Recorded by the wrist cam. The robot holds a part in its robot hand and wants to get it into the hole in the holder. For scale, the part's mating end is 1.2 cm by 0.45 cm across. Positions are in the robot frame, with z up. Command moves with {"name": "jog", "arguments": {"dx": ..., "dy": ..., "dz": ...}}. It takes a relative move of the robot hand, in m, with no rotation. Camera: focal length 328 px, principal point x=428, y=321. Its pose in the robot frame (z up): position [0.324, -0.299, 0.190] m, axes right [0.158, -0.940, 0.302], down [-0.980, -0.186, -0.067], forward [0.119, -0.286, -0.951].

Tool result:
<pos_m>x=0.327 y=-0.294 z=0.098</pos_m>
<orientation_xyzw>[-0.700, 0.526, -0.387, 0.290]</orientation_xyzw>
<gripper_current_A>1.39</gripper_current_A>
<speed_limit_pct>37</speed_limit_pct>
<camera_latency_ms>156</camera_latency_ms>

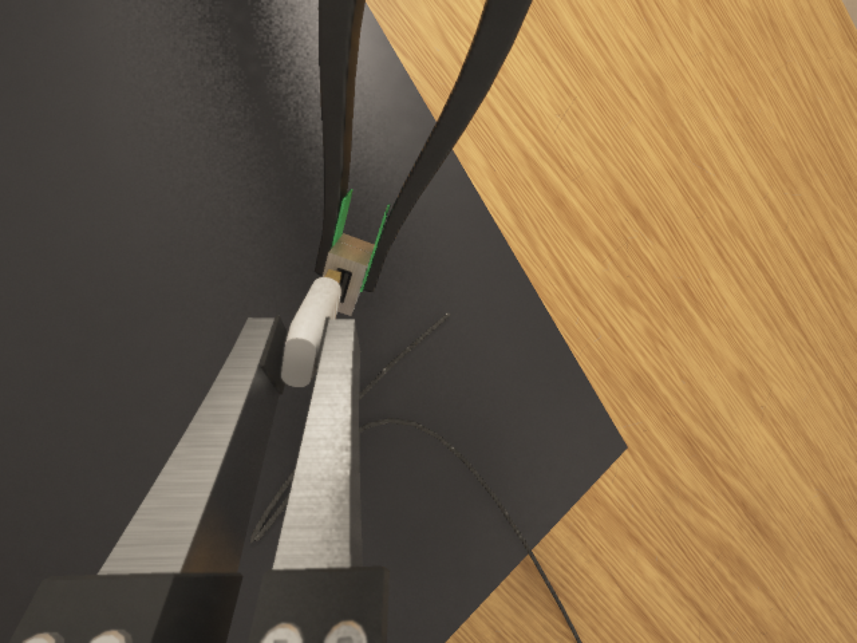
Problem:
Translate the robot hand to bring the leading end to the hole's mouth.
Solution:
{"name": "jog", "arguments": {"dx": 0.001, "dy": -0.003, "dz": -0.001}}
